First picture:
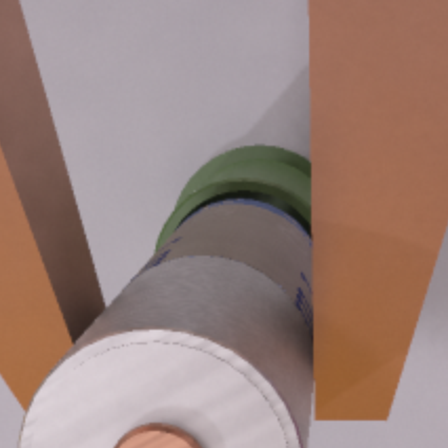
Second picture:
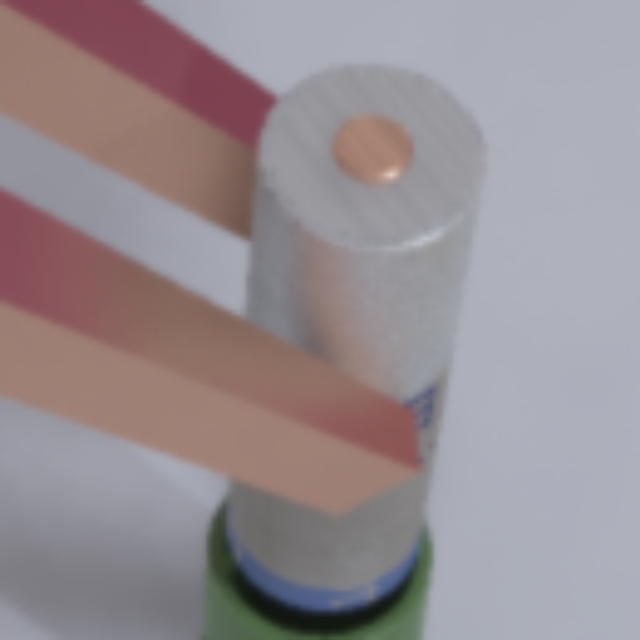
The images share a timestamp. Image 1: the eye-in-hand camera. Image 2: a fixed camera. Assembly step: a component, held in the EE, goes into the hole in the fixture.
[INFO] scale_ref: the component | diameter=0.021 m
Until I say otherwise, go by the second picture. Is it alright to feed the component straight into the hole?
Yes. It's lined up and straight, so slide it straight in.
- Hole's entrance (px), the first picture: (244, 272)
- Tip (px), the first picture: (241, 281)
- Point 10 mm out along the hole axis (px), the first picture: (239, 286)
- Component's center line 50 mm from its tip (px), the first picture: (193, 391)
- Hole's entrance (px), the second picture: (319, 549)
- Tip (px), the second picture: (323, 525)
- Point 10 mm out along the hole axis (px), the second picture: (323, 502)
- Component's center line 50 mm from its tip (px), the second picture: (356, 271)
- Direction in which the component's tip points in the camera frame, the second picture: [-0.01, 0.52, 0.85]
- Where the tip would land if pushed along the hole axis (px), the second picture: (321, 549)
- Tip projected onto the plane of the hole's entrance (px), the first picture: (244, 274)
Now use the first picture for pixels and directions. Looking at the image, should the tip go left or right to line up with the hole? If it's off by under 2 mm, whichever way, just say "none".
none
